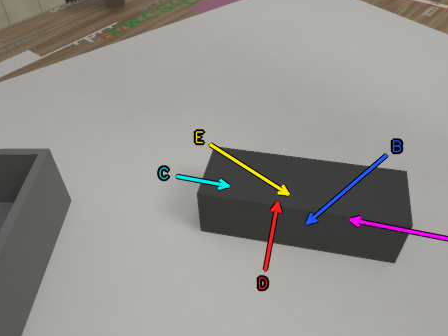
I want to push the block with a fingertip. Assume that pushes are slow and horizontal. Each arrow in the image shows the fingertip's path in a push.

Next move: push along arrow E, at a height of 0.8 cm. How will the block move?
It slides, and turns counterclockwise by about 20° (seen from above).
